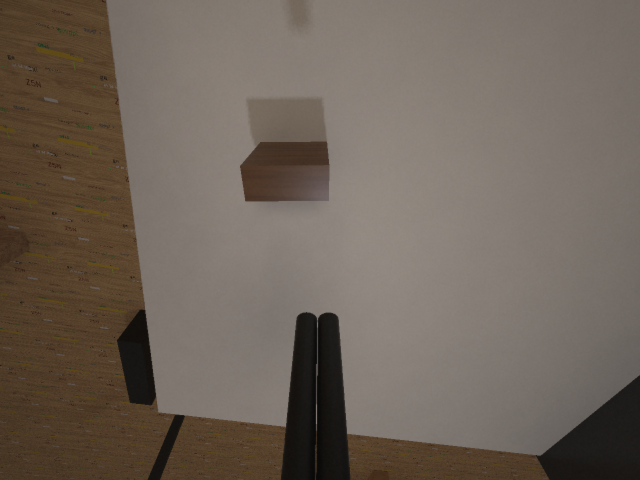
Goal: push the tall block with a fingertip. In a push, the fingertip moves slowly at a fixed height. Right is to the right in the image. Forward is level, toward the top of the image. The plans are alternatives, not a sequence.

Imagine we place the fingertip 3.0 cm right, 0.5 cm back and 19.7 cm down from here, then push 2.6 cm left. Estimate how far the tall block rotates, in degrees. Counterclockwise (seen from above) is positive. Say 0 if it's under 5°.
0

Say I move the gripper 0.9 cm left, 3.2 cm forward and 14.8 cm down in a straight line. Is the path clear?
Yes

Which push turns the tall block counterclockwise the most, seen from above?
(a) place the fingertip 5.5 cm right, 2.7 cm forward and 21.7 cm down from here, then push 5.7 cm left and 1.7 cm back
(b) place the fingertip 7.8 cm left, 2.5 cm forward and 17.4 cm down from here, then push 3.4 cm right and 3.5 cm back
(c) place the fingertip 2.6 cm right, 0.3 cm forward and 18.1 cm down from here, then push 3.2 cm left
(b)

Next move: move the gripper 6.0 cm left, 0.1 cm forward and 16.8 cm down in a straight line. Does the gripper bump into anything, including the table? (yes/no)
yes
